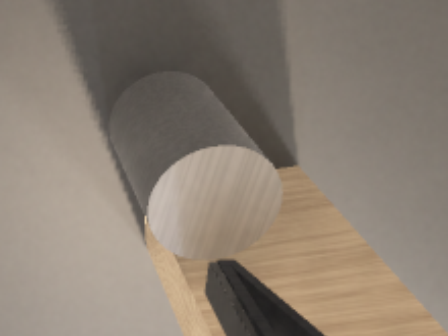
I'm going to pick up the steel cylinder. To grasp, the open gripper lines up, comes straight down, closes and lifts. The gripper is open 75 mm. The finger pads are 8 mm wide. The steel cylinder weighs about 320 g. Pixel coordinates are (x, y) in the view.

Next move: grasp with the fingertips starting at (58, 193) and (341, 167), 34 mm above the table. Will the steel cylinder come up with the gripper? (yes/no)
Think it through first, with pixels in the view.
Way in: clear.
The fingers overlap it by 13 mm from their tips.
Width at the pads: 32 mm
Once gripped, the pads press on it head-on.
Weight: about 320 g
Center of mass: (186, 159), 1 mm horizontally from the middle of where it's gripped
The pads can hold that.
Answer: yes
